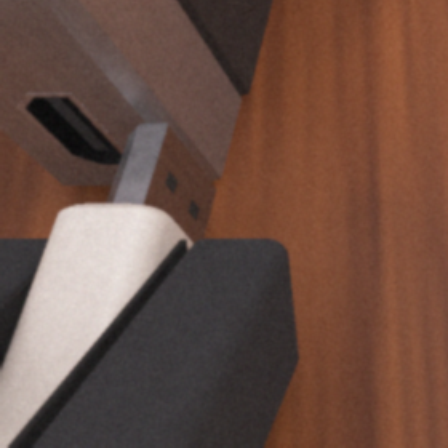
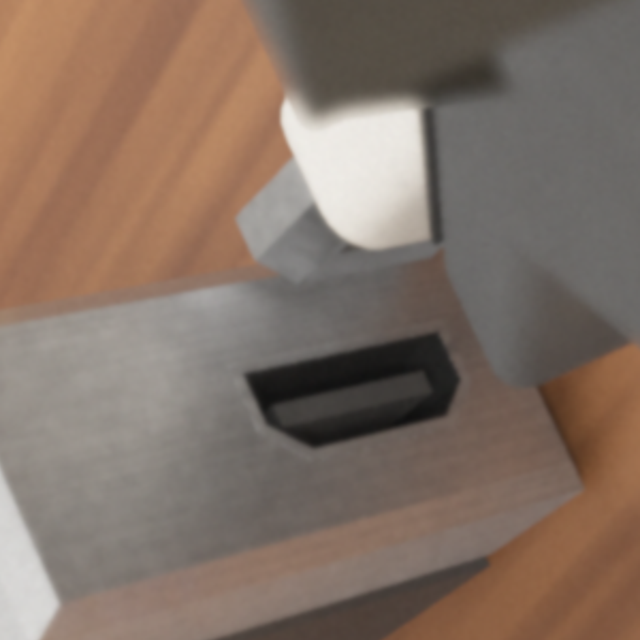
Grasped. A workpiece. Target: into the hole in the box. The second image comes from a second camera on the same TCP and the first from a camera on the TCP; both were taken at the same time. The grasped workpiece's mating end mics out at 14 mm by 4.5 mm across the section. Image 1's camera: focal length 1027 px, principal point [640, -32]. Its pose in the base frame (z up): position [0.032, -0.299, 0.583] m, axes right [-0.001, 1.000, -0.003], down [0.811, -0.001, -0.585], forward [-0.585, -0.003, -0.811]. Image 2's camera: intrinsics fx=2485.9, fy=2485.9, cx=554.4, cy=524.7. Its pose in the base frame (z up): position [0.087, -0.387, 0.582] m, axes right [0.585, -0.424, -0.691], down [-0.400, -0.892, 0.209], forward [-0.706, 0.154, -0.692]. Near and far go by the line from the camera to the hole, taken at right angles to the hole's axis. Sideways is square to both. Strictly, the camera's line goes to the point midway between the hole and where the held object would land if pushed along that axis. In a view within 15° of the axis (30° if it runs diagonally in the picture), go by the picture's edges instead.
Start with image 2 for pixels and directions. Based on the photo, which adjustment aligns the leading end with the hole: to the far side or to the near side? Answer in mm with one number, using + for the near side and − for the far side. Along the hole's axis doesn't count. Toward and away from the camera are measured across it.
+5.8

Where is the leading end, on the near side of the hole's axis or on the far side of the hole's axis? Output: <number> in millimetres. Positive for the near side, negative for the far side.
-5.8

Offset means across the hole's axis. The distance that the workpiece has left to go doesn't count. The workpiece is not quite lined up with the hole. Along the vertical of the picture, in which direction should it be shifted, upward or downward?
Downward
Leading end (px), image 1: [171, 156]
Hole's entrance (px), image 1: [75, 132]
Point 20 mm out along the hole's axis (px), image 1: [1, 341]
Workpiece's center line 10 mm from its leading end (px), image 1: [142, 253]
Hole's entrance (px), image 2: [362, 392]
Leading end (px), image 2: [347, 237]
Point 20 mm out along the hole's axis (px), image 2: [574, 217]
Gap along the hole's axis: 1.3 mm
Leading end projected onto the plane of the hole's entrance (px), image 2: [335, 248]
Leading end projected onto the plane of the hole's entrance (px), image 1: [175, 144]
